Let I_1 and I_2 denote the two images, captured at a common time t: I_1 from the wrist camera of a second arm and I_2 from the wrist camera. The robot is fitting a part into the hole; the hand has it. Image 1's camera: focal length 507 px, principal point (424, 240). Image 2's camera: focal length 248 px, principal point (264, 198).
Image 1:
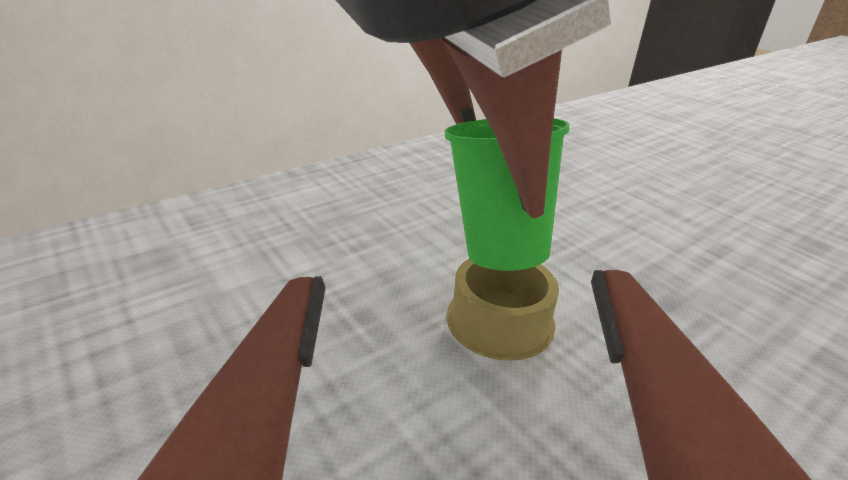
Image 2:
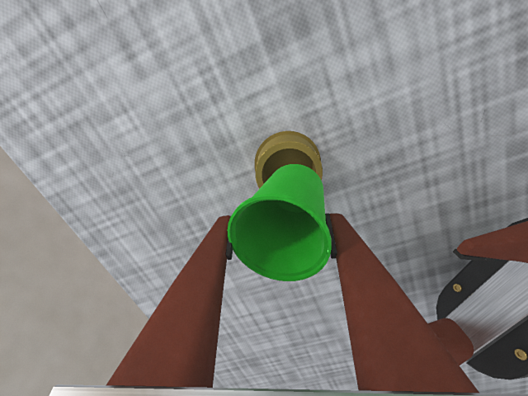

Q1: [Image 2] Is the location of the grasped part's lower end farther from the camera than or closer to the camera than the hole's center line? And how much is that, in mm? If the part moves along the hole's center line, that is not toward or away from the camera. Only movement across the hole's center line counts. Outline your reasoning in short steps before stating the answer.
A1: Image 2: leading end at (295, 189), hole at (288, 175)
Image 1: leading end at (508, 253), hole at (506, 280)
Let g be the gap along the axis, d the offset away from image 2's camera, and s the offset to the right in image 2
s ≈ 2.5 mm
In image 2 it looks 8.2 mm out along the axis: 0.35 g + 0.94 d - 0.02 s = 8.2
In image 1 it looks 9.8 mm out along the axis: 0.8 g - 0.37 d - 0.47 s = 9.8
Solving: g = 15.2 mm, d = 3.1 mm
Answer: farther, 3.1 mm

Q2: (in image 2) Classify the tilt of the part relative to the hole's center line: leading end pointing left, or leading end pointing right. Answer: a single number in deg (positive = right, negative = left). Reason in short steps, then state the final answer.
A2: Leading end at (295, 189)
30 mm back along its center line: (284, 221)
If it were straight, that would be at (300, 218)
The difference has a component of 16.6 px left
At about 2.36 px/mm, that's 16.6 / 2.36 = 7.0 mm
Its rear end leans asin(7.0 / 30) = 13° that way, so its leading end points right
Answer: 13

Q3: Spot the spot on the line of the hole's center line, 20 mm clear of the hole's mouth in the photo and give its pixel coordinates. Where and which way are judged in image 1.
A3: (514, 236)

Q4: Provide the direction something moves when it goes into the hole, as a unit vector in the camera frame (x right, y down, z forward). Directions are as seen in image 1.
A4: [-0.04, 0.83, 0.55]

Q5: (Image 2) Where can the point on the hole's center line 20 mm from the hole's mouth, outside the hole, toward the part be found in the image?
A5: (290, 188)

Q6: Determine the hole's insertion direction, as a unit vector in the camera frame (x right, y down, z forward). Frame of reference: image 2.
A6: [0.04, -0.43, 0.90]

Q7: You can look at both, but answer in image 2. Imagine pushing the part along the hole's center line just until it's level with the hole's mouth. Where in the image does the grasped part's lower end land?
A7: (293, 179)

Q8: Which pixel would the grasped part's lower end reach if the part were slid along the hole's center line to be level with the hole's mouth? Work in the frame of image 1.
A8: (503, 286)

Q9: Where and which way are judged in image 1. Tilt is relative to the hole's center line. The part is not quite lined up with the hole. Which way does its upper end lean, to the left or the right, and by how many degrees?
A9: To the left, 9°

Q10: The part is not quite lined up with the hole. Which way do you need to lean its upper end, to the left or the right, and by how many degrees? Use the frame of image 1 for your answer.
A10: To the right, 9°
